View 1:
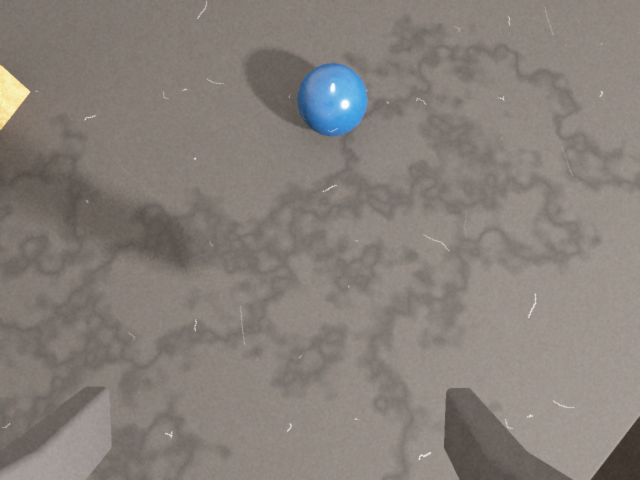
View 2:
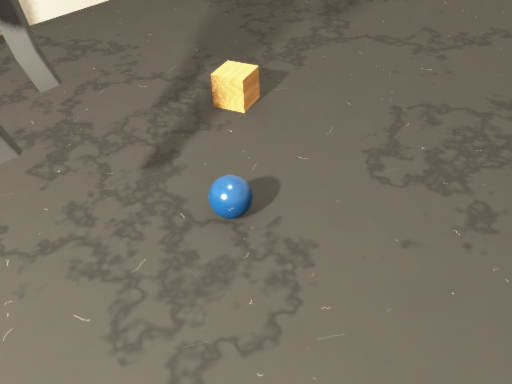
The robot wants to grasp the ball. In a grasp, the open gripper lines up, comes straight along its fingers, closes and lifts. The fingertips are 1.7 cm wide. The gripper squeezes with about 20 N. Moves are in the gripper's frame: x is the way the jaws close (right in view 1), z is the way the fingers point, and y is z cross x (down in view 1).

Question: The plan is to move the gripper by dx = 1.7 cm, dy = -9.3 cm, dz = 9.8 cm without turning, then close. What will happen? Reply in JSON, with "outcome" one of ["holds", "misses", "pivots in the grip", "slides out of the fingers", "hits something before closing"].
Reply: {"outcome": "holds"}

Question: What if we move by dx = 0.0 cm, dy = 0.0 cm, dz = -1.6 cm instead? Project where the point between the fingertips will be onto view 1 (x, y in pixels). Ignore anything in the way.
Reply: (271, 455)

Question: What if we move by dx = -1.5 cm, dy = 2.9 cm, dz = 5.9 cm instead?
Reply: (253, 413)

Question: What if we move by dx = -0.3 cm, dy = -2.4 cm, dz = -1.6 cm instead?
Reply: (255, 350)
